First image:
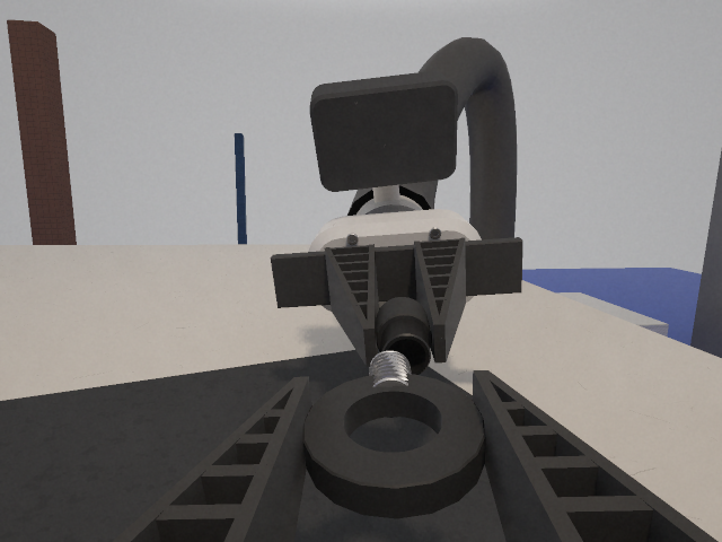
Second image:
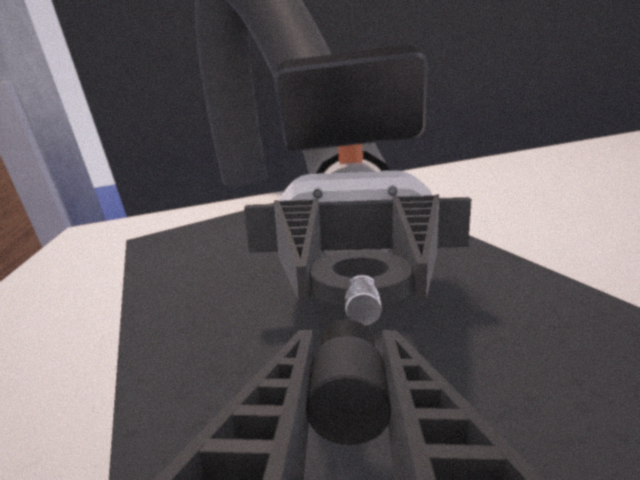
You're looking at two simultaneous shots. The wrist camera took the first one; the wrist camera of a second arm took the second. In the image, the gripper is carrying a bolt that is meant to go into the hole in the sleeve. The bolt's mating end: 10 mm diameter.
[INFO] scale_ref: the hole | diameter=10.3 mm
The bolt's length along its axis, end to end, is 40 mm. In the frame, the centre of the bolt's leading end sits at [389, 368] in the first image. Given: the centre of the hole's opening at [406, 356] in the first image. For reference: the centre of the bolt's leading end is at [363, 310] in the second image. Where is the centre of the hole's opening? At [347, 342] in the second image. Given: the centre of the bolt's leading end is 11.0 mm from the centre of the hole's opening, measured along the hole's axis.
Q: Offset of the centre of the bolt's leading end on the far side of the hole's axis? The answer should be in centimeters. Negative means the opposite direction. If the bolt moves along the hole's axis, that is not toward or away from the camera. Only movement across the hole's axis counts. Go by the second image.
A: -0.3
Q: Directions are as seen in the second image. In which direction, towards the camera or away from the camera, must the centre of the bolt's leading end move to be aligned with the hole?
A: away
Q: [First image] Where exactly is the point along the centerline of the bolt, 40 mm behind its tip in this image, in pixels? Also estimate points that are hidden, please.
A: [396, 500]
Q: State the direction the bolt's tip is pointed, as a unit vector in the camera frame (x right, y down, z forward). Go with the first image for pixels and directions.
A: [0.04, -0.29, 0.96]
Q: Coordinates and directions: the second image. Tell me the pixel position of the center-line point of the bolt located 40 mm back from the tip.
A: [358, 258]
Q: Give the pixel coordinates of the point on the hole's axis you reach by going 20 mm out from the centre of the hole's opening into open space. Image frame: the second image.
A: [347, 305]
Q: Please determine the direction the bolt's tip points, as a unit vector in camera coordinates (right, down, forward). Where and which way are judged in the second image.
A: [-0.06, 0.30, -0.95]
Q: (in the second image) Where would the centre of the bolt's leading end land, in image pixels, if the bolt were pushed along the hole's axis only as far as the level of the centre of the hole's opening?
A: [365, 331]
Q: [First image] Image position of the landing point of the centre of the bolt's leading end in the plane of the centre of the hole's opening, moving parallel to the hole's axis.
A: [388, 347]
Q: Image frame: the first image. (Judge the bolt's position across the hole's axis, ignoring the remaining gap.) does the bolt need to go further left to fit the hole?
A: no
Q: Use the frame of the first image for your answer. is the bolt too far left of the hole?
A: yes
